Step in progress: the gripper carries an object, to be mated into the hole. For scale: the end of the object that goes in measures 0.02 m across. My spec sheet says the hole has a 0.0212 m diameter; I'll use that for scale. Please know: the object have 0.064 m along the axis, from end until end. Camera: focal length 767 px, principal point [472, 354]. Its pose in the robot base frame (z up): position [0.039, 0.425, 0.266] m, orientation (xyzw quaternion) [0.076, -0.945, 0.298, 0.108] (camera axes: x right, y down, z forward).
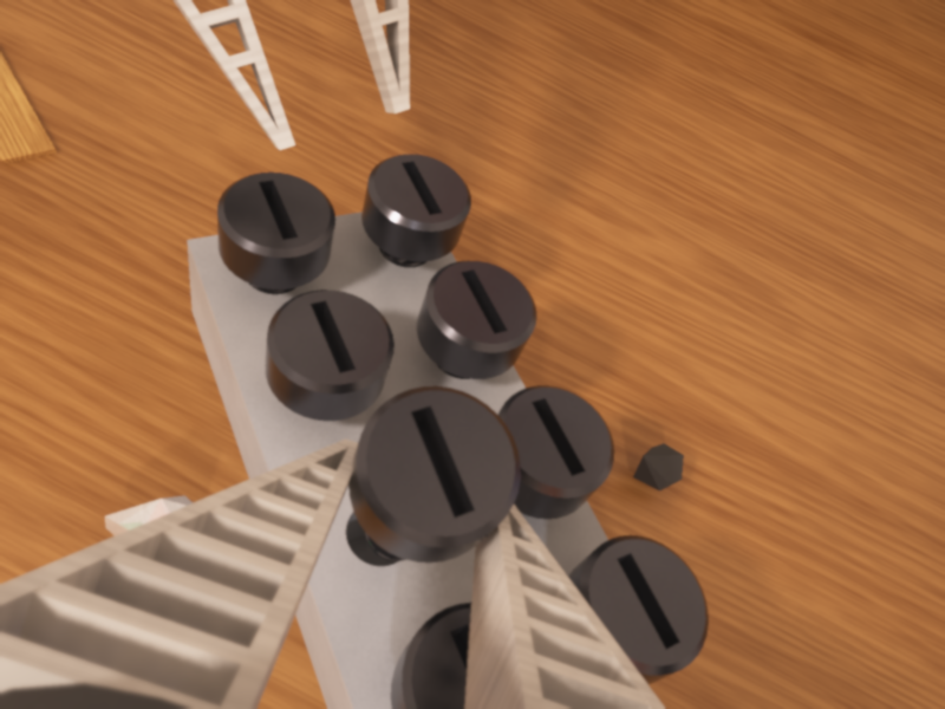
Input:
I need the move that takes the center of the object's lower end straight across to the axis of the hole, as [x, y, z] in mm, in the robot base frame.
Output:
[4.0, -1.0, 0.0]
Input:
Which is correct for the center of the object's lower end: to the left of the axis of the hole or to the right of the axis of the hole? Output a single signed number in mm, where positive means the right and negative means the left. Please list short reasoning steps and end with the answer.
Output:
Tip at [397, 528], hole at [380, 532]
Gap along the axis ≈ 7.7 mm
Pushed straight in, it lands at [392, 537]
Its miss has a component of 13.5 px to the right
Scale that way ≈ 3.29 px/mm
Offset = 13.5 / 3.29 = 4.1 mm
=> 4.1
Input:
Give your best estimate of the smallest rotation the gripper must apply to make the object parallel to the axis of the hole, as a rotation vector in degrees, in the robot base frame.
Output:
[8, 0, 0]
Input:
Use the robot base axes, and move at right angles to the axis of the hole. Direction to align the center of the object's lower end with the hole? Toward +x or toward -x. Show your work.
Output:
Move to the right ≈ -4.1 mm, along [-0.97, 0.26, 0.00]
Move further from the camera ≈ 0.0 mm, along [-0.26, -0.97, 0.00]
x: -4.1 × -0.97 + 0.0 × -0.26 = 4.0 mm
=> +x
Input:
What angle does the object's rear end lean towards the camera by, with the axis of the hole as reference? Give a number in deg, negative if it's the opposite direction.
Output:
7
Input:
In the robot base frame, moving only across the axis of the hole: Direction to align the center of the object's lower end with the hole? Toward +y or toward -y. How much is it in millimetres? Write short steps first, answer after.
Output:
Move to the right ≈ -4.1 mm, along [-0.97, 0.26, 0.00]
Move further from the camera ≈ 0.0 mm, along [-0.26, -0.97, 0.00]
y: -4.1 × 0.26 + 0.0 × -0.97 = -1.1 mm
=> 1.1 mm -y
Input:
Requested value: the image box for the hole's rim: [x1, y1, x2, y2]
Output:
[345, 499, 414, 566]
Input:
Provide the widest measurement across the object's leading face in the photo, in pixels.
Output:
61
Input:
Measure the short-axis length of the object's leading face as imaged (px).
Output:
60
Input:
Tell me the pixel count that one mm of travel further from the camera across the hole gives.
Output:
3.1
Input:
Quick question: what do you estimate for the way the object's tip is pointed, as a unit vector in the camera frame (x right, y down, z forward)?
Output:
[-0.24, 0.44, 0.87]
